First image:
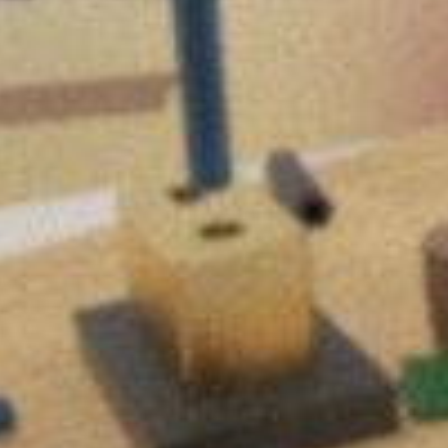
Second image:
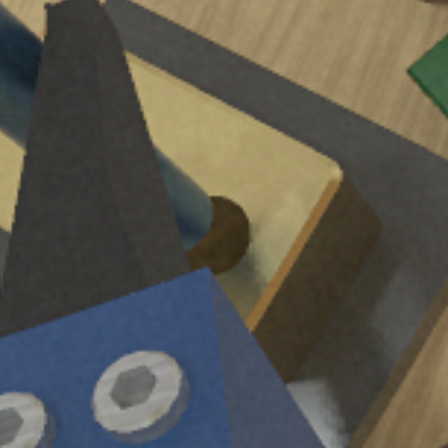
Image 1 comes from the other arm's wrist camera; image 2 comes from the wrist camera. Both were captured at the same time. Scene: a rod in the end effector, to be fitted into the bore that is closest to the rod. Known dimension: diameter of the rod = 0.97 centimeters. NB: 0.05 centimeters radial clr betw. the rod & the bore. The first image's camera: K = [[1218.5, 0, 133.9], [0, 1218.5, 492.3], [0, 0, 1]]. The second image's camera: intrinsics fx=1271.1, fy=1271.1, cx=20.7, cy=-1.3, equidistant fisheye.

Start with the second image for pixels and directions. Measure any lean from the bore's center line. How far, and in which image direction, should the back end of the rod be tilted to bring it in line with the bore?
4° to the right

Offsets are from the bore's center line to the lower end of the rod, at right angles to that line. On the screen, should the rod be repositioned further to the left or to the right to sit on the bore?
It should be repositioned further to the right.

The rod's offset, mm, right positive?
-1.5 mm

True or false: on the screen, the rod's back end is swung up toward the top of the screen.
True
